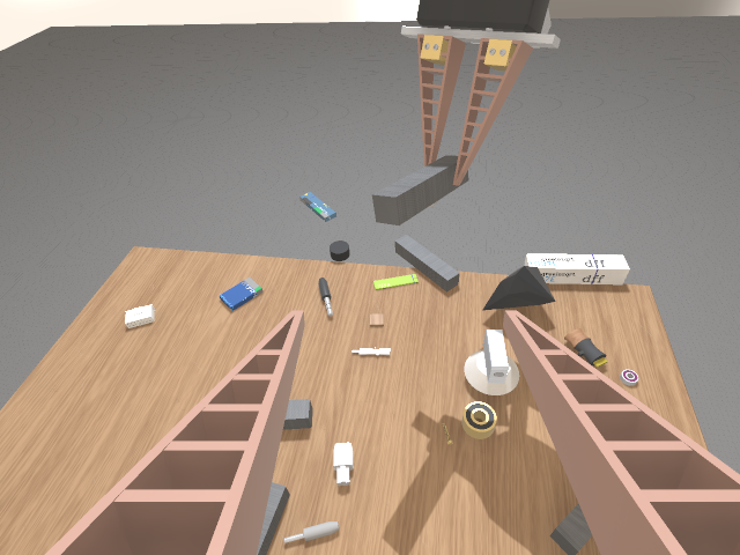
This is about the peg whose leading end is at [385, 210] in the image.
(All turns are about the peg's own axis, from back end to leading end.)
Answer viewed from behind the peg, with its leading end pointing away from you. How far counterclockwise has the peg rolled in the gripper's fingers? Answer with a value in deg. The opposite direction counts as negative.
-10
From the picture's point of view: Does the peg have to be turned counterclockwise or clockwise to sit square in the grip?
Clockwise
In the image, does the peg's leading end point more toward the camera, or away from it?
Toward
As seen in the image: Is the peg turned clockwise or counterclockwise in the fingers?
Counterclockwise
